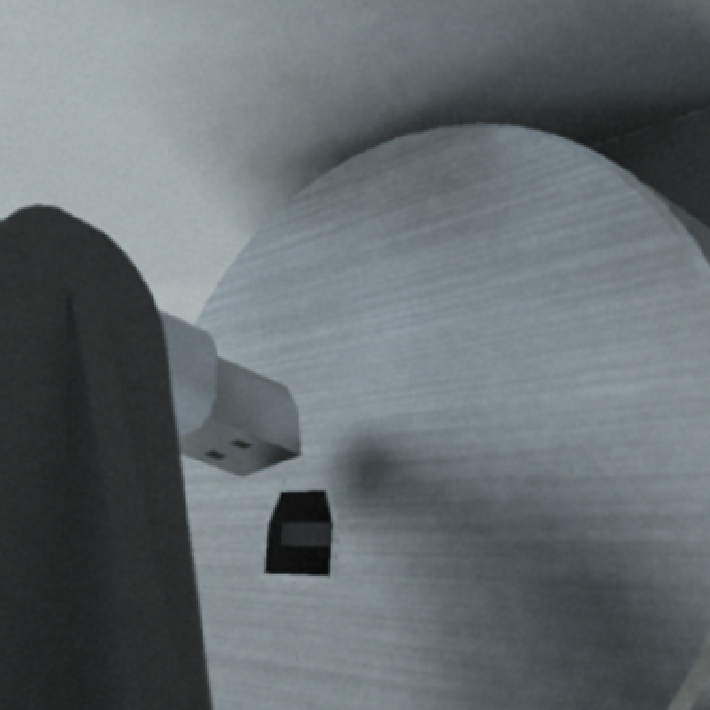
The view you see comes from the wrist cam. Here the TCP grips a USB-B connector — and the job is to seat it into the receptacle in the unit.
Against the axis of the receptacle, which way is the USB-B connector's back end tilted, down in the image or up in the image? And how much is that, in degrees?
0.0°
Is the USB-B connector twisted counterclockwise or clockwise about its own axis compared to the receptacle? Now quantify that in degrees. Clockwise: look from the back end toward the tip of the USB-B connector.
Counterclockwise, 12.0°
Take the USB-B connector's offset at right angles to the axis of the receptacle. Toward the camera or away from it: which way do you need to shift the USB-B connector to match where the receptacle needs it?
Toward
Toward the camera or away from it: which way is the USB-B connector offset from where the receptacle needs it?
Away
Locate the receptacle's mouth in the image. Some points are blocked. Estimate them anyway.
[299, 532]
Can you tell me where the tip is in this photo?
[271, 431]
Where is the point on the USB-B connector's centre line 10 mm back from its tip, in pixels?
[192, 398]
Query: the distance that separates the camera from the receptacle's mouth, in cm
10.1 cm
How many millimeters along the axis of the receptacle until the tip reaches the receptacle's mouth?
6 mm
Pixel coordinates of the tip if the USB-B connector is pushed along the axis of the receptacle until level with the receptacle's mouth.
[317, 450]
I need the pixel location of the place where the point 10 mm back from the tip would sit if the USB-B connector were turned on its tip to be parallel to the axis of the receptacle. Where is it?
[192, 398]
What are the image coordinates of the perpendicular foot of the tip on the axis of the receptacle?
[250, 514]
